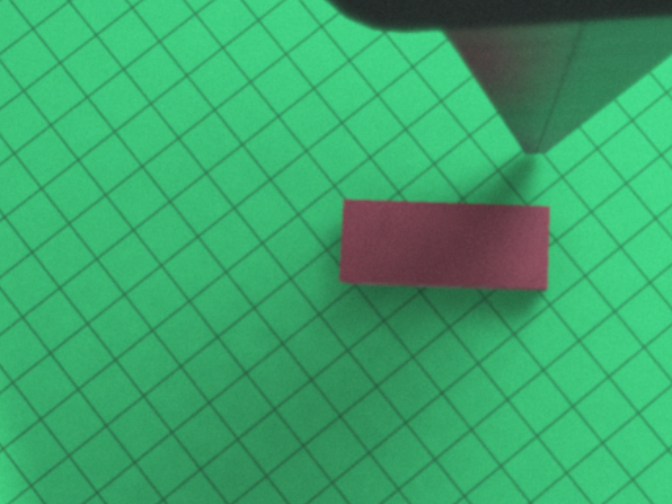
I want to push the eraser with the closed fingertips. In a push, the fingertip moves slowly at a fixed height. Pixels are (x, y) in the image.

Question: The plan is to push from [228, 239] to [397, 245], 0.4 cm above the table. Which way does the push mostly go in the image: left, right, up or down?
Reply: right

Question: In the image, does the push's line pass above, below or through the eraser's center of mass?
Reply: Through it

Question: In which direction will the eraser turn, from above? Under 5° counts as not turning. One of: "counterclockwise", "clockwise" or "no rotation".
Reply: no rotation
